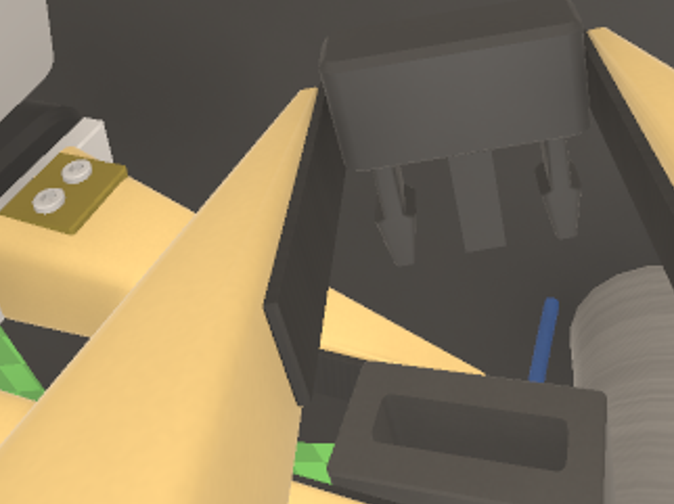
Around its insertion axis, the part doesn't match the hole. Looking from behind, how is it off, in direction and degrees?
Counter-clockwise by 18°
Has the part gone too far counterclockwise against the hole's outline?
Yes
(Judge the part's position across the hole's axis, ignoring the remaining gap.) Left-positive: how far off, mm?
-8 mm
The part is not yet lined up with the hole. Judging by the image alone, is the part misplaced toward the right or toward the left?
Toward the right
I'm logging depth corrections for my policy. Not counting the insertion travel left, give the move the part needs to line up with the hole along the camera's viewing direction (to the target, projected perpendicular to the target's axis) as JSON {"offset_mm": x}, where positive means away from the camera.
{"offset_mm": -8}
